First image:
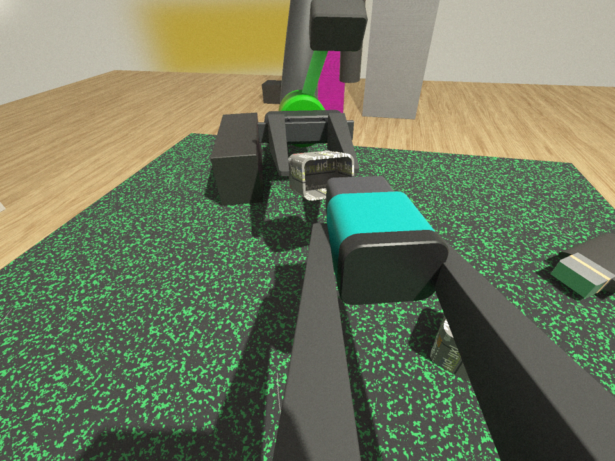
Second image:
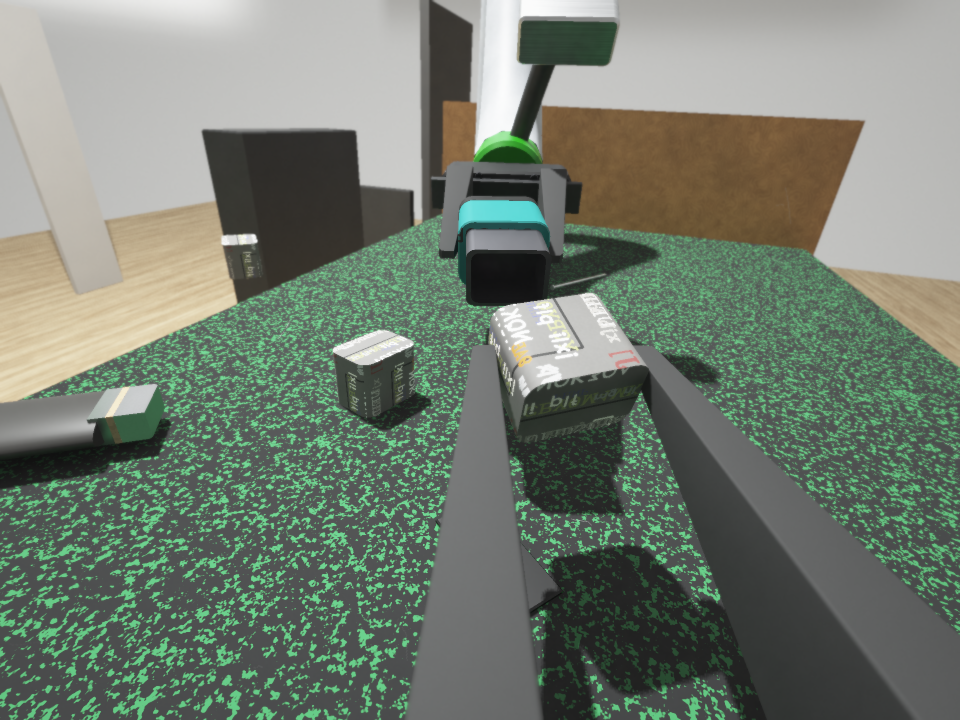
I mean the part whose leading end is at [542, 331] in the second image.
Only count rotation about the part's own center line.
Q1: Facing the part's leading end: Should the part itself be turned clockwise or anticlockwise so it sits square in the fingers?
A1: clockwise
